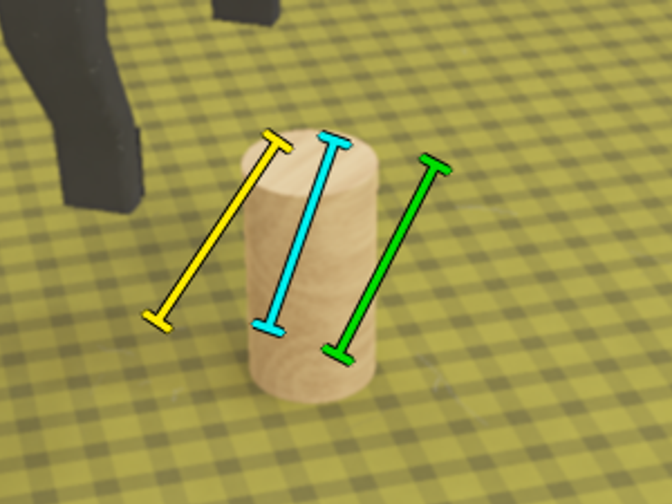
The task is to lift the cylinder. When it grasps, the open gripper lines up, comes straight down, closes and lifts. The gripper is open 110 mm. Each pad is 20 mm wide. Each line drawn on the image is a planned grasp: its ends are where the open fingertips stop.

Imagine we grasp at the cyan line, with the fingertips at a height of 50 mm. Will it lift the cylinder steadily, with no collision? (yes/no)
yes
